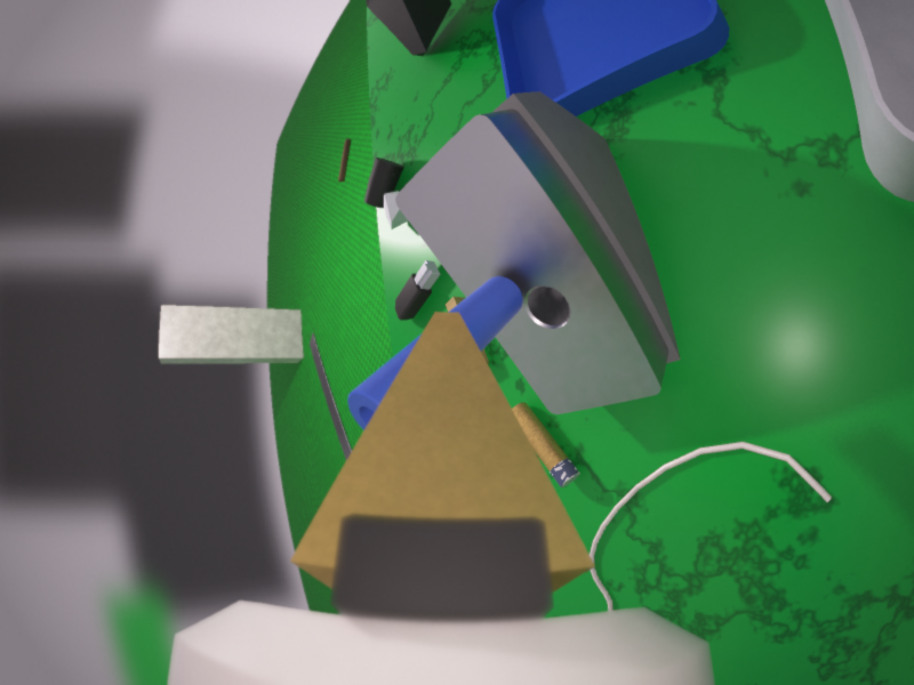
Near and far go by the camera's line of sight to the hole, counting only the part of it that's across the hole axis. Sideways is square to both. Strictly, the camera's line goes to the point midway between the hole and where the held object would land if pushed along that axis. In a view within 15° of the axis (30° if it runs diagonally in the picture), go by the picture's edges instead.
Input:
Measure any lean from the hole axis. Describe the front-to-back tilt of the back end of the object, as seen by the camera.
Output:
Leaning toward the camera
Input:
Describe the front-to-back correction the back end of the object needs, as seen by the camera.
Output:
Leaning away from the camera
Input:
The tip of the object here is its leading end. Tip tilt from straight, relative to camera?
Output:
5.0° away from the camera.
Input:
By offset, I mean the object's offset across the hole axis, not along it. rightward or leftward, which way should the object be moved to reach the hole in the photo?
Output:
rightward
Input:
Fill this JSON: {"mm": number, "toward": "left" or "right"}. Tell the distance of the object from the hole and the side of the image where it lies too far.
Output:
{"mm": 13, "toward": "left"}
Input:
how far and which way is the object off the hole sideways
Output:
13 mm left
